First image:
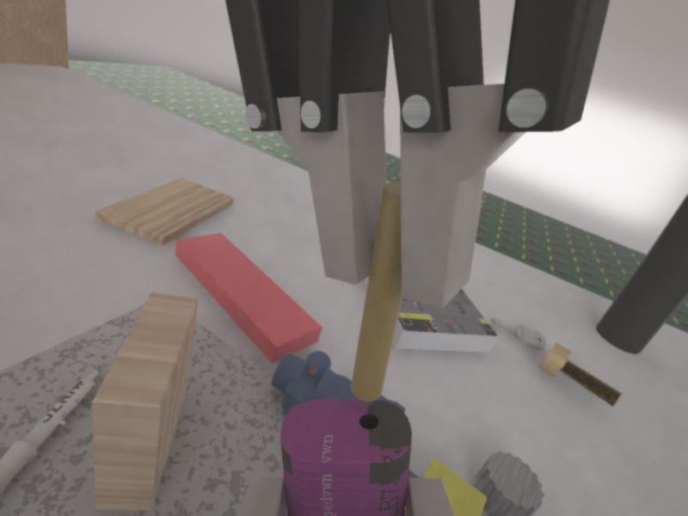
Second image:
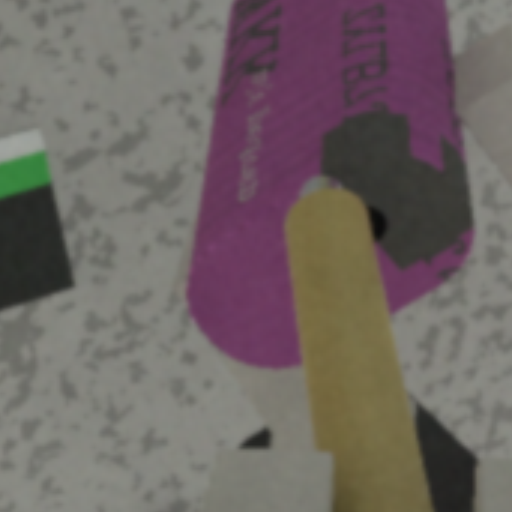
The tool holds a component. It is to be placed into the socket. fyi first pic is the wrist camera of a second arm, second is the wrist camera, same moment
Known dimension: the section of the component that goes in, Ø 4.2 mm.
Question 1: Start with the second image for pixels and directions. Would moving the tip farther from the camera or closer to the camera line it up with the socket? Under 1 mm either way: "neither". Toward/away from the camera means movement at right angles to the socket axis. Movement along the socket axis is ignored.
farther
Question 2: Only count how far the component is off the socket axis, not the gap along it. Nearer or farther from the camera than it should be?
nearer
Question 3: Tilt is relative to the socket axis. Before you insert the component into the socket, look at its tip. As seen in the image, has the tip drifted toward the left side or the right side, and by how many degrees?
The left side, 7.6 degrees
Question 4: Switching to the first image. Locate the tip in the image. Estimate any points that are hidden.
(364, 401)
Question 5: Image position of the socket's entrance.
(368, 421)
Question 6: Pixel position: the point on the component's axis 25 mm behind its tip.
(378, 323)
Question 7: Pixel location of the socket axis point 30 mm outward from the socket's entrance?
(372, 316)
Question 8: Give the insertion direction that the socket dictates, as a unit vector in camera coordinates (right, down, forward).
[0.00, 0.92, 0.40]
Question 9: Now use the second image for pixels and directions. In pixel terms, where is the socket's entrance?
(364, 225)
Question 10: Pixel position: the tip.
(320, 192)
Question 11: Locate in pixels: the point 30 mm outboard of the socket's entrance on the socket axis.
(367, 479)
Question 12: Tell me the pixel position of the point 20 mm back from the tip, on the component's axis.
(347, 342)
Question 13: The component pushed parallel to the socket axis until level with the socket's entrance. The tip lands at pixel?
(321, 190)
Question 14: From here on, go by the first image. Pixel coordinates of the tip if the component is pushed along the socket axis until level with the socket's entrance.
(364, 402)
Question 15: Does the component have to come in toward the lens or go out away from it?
in
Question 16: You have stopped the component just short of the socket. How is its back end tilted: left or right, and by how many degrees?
Right, 6.7°
